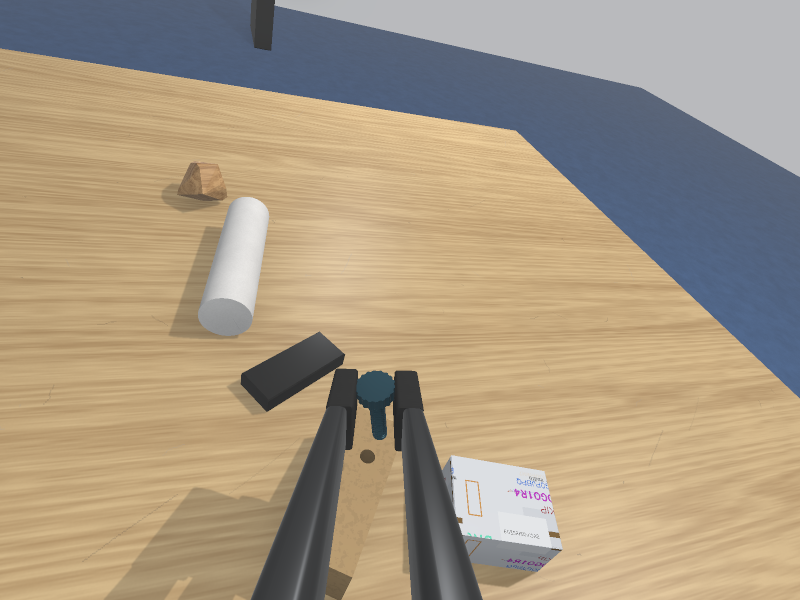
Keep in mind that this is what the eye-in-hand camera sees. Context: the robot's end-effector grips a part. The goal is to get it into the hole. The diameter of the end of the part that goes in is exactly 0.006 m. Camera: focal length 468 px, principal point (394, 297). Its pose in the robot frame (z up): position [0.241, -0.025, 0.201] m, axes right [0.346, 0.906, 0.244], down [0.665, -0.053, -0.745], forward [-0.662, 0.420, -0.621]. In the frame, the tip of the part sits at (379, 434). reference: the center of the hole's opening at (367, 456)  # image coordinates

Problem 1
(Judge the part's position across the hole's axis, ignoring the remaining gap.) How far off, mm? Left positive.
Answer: -1.3 mm
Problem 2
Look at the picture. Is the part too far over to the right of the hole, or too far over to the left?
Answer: right
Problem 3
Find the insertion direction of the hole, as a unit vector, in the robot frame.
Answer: [0.00, 0.00, -1.00]
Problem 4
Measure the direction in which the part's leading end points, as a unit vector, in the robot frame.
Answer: [0.08, 0.26, -0.96]
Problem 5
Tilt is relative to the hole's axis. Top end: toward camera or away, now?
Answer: toward
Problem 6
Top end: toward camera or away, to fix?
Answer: away
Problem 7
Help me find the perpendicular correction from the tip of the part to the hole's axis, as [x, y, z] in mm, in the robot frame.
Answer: [-1.2, -0.8, 0.0]
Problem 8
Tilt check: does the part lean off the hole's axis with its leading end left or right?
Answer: right
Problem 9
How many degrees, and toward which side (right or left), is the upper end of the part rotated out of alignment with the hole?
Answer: 15° to the left
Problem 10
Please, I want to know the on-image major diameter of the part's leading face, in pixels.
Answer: 15
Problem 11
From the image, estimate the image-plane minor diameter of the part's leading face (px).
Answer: 12
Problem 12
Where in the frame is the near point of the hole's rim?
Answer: (364, 462)
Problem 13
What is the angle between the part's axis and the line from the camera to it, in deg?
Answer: 33
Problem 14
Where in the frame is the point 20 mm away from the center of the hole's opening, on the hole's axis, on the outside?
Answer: (377, 429)
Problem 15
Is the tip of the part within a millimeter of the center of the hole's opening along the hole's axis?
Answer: no
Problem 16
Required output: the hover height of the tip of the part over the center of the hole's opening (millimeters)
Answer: 18.5
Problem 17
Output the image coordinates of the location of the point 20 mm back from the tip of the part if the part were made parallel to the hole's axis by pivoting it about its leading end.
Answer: (391, 403)
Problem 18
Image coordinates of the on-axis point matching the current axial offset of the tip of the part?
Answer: (377, 431)
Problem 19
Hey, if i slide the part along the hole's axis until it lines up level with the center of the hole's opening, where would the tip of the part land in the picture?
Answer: (370, 458)
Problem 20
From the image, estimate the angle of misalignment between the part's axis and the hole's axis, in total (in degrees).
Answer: 16
